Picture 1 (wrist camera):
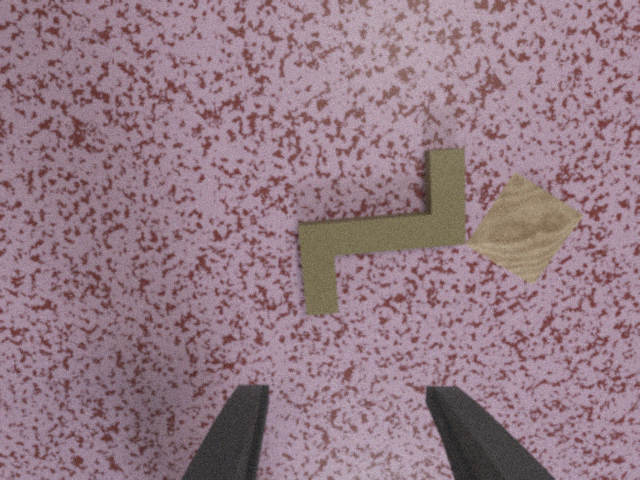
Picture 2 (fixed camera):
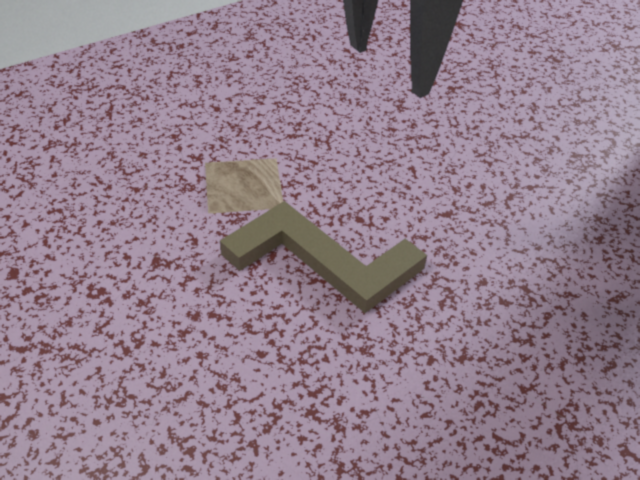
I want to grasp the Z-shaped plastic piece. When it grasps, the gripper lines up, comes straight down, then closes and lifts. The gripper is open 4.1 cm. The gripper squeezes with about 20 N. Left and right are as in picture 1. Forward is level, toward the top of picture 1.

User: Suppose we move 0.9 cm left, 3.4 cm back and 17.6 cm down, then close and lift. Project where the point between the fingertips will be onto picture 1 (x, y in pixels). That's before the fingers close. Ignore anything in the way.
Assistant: (312, 291)

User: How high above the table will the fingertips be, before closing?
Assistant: 0.4 cm

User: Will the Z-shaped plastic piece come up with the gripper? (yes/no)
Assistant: yes
